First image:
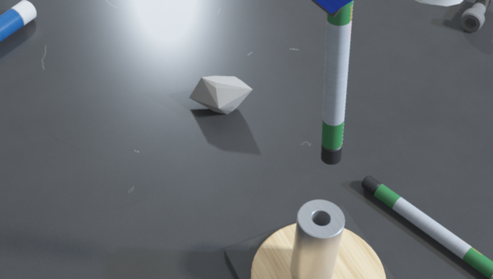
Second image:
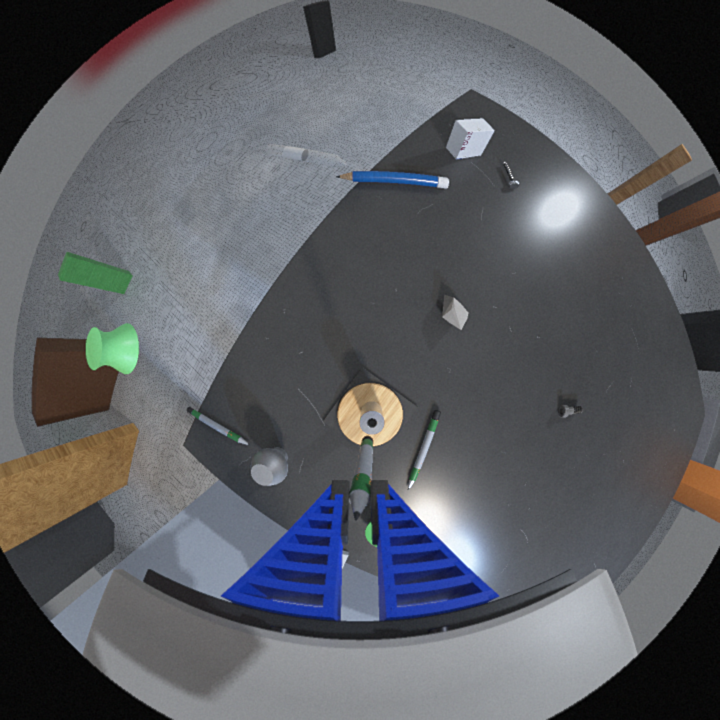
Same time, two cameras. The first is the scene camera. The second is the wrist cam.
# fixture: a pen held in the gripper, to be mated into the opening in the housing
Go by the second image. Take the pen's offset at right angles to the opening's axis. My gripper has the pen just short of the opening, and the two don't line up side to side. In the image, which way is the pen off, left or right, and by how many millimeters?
Left, 3.3 mm

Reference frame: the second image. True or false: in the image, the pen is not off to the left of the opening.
False

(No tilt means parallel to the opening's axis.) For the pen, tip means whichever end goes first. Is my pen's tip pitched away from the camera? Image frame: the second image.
Yes.

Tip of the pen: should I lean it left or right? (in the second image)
Left.

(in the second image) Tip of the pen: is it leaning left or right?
Right.
